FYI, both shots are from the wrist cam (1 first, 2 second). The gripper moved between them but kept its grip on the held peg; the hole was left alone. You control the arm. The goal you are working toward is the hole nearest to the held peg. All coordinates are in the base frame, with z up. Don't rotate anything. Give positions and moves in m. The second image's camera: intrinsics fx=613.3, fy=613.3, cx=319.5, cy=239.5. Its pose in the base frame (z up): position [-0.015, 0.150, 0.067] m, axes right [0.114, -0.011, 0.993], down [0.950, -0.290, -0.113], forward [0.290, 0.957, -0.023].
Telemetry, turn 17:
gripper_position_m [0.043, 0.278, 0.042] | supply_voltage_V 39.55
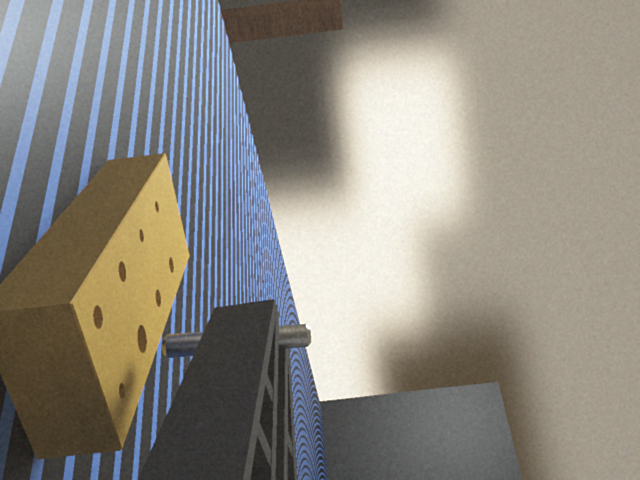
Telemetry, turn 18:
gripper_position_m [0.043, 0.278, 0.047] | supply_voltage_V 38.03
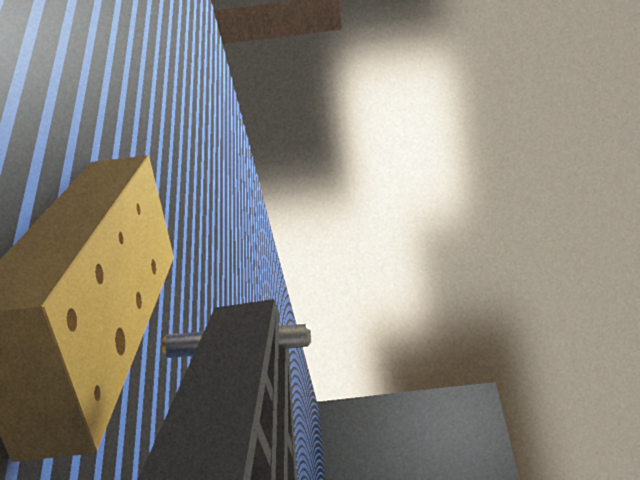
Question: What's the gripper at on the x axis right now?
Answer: 0.043
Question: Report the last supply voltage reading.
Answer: 38.03 V
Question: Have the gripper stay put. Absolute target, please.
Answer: [0.043, 0.278, 0.047]
